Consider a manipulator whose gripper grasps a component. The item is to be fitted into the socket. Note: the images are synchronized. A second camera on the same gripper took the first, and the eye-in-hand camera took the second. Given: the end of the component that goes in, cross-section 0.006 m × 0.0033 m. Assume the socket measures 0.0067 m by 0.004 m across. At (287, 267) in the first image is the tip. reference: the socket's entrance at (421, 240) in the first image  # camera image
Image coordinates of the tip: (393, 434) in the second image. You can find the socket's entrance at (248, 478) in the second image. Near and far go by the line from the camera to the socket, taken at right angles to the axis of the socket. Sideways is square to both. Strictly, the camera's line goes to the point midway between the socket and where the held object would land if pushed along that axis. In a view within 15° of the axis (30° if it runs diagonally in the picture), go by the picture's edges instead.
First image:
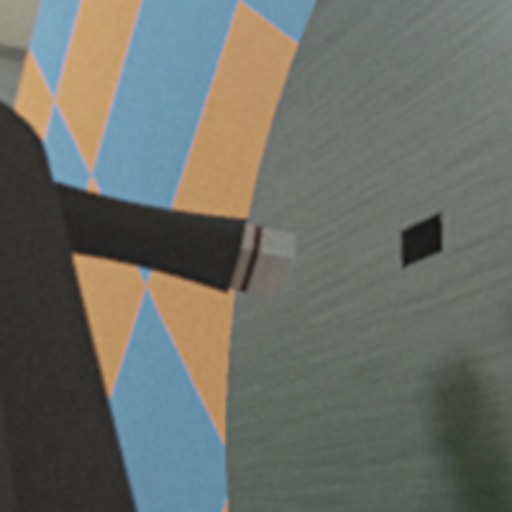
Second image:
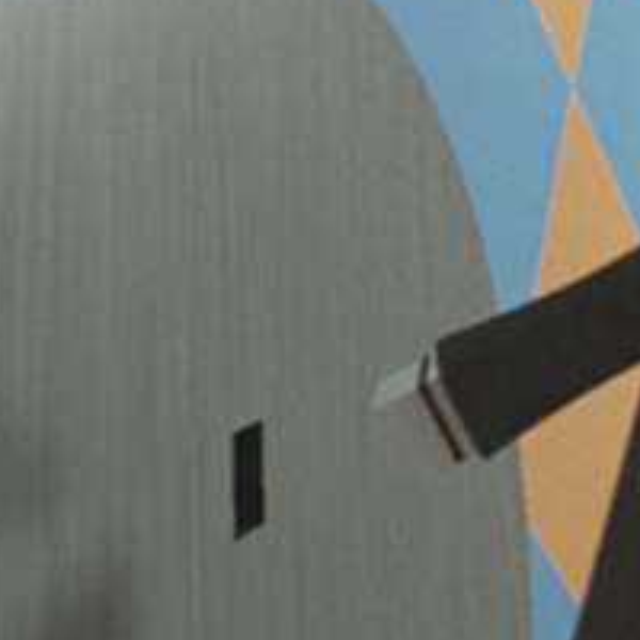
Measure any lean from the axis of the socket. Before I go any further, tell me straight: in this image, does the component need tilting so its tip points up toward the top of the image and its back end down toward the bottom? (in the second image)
Yes
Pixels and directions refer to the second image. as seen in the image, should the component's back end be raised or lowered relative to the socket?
it should be lowered.
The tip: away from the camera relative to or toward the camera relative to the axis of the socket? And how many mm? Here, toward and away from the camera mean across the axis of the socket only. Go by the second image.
4.6 mm toward
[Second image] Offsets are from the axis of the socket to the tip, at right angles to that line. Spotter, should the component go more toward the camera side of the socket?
No
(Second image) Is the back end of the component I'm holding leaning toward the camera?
No.
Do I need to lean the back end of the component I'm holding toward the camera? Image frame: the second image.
Yes.
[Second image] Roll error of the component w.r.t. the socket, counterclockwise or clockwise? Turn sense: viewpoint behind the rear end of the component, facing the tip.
counterclockwise
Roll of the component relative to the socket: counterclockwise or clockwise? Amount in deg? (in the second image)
24.4° counterclockwise
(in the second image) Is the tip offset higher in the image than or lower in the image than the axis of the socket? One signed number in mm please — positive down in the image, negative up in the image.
-1.4
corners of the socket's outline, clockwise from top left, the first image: (400, 231), (441, 211), (443, 251), (401, 269)
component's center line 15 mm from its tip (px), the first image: (133, 234)
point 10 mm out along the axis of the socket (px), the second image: (386, 459)
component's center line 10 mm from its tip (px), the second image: (535, 360)
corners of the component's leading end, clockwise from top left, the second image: (377, 382), (416, 456), (410, 488), (370, 412)
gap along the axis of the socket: 12.7 mm
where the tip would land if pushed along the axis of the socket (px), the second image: (212, 460)
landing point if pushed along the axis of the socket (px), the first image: (408, 288)
